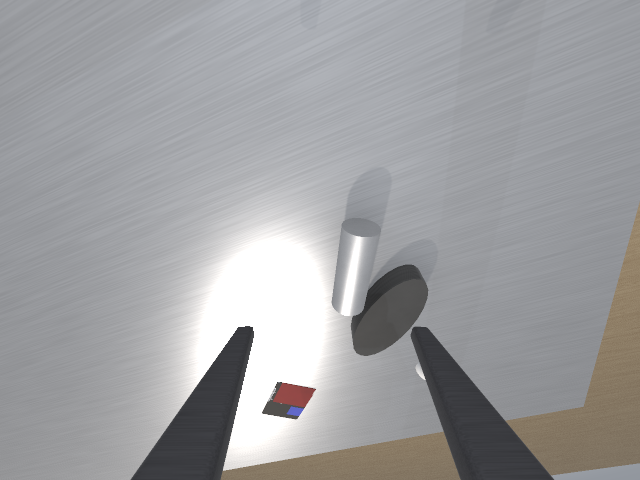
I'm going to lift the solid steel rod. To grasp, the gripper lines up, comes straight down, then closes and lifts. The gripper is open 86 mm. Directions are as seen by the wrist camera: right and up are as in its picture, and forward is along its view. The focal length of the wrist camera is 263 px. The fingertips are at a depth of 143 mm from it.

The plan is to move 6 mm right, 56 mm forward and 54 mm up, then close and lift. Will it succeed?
No
